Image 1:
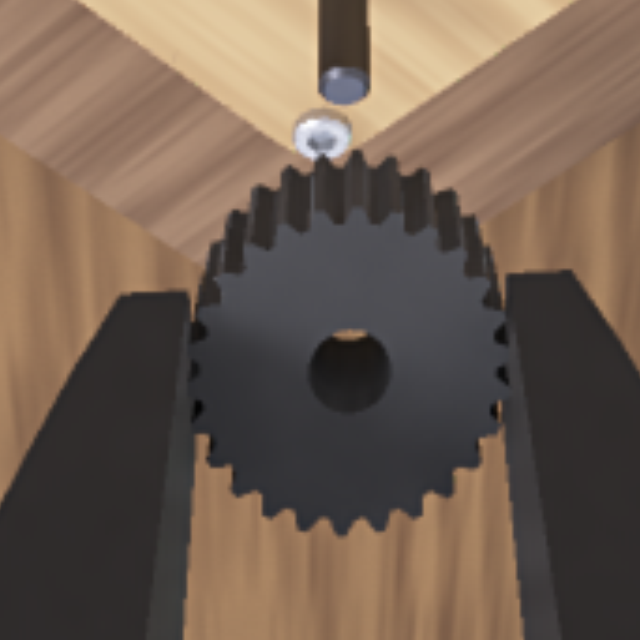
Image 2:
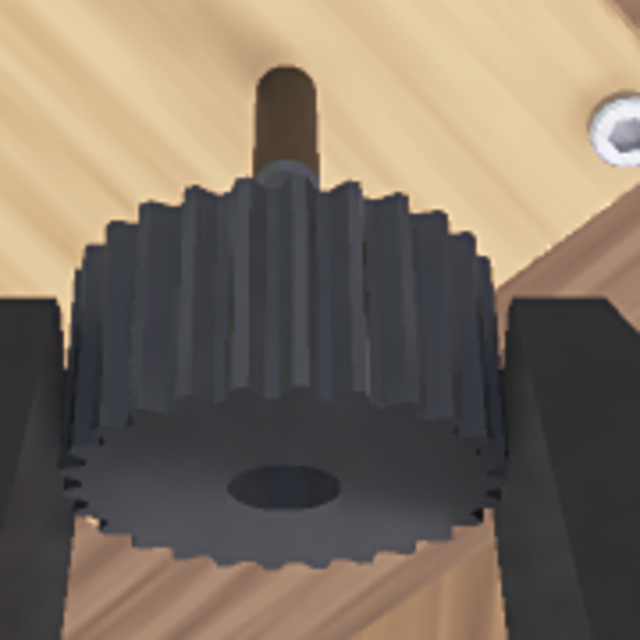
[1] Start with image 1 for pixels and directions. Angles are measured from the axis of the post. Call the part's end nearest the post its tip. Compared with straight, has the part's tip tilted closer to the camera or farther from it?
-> Farther from the camera.
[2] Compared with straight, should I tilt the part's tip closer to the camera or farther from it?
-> Closer to the camera.
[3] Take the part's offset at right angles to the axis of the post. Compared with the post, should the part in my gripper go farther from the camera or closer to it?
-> It should go closer to the camera.
